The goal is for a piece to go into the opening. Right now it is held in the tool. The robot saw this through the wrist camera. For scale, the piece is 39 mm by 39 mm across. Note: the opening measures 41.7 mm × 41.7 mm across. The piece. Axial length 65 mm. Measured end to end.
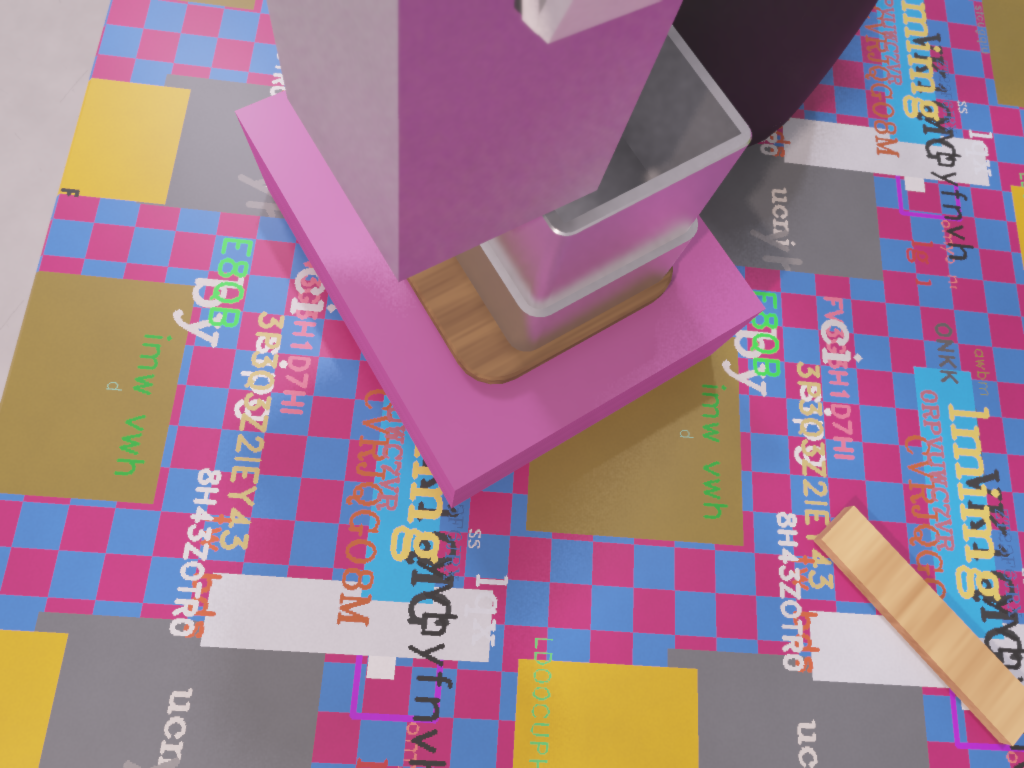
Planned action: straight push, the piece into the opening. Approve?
Not yet. Tilt the piece's back end 2° to the left and 3° nearer to the camera, pivoting on its lower end. Shift the piece 25.7 mm to the right and 23.6 mm further from the camera. Then slide it straight in.

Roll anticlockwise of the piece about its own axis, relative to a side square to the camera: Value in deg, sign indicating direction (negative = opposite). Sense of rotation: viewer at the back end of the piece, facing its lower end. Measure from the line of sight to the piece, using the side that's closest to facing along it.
+34
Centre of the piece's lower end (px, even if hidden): (443,148)
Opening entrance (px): (596,93)
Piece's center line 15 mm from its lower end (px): (449,86)
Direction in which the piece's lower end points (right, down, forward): [-0.15, 0.32, 0.94]
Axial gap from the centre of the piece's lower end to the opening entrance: 6.9 mm
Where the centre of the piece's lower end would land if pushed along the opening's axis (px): (443,170)
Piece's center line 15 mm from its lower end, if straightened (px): (444,90)
